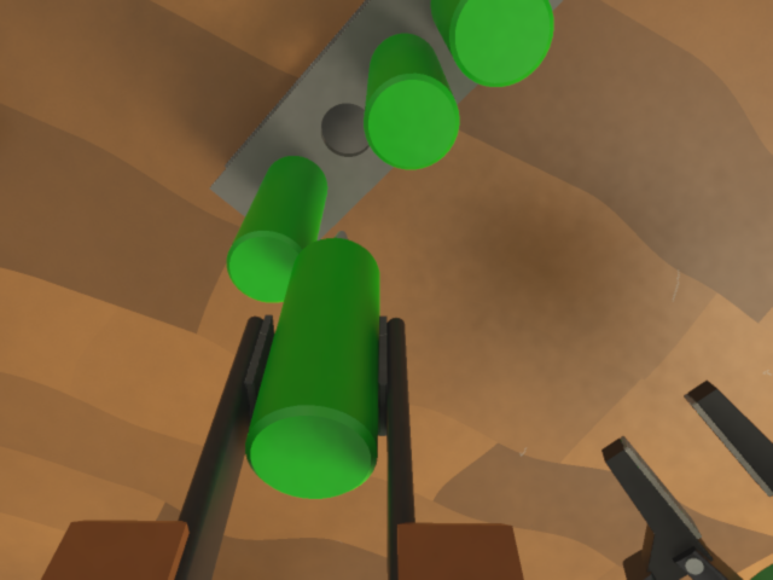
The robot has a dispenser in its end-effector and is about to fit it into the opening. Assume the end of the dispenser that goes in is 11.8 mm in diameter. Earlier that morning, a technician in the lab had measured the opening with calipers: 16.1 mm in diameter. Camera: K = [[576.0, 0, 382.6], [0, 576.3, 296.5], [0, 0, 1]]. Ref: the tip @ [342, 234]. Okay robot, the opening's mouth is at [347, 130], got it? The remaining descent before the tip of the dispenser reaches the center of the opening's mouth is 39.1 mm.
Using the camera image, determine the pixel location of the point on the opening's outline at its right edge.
[374, 135]

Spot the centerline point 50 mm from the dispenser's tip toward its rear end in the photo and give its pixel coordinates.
[324, 358]

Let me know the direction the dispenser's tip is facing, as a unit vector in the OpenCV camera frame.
[0.00, -0.54, 0.84]

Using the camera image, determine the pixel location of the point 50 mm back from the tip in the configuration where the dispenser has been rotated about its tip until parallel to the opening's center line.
[324, 358]

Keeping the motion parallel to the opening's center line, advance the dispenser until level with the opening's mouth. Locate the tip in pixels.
[349, 178]

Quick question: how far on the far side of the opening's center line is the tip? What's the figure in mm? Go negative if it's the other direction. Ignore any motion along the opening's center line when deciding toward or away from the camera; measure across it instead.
14.7

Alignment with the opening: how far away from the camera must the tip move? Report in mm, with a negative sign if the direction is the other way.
-14.7
